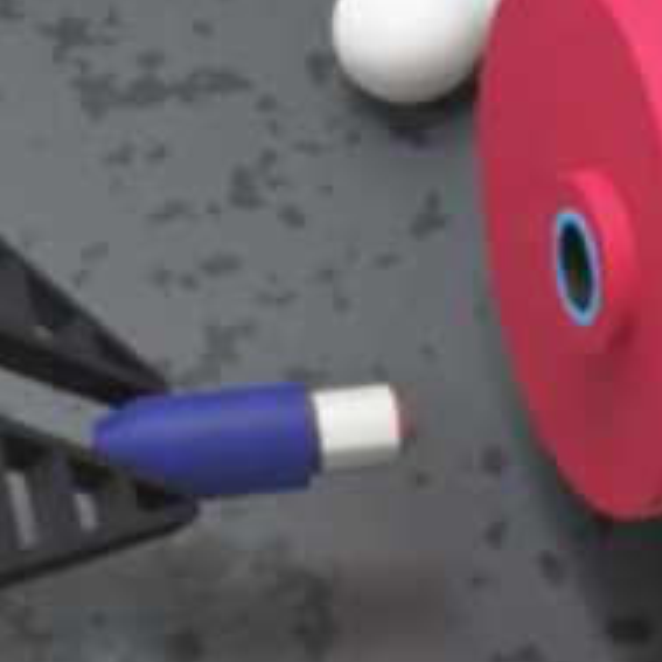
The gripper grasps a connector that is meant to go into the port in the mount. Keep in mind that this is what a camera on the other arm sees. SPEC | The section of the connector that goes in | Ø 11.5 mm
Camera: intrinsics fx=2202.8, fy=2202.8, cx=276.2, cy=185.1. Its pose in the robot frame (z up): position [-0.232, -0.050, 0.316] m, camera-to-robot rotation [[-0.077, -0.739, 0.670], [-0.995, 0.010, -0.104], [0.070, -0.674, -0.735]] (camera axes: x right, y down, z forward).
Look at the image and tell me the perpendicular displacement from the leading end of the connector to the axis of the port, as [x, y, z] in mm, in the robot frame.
[-2.6, -0.4, 32.8]

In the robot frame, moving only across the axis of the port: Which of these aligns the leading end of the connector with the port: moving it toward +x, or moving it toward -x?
-x

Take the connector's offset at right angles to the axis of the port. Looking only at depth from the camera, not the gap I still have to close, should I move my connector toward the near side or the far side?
Toward the near side.

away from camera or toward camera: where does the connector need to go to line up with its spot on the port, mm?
toward camera, 28.1 mm

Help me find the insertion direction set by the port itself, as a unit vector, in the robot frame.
[0.17, -0.99, 0.00]

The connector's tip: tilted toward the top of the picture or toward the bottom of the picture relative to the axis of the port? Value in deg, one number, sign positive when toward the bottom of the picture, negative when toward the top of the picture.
3

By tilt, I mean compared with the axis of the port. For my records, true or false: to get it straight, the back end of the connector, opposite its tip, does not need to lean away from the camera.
True

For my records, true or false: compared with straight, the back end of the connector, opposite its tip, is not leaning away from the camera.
False

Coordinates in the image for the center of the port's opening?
[575, 266]

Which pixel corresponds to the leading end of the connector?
[401, 424]

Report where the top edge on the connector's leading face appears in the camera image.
[398, 395]

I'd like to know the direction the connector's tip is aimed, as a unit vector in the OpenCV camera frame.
[0.98, -0.09, 0.15]

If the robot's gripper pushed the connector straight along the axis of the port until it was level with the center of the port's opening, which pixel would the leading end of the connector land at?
[530, 403]

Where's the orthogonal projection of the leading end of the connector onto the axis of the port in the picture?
[436, 288]
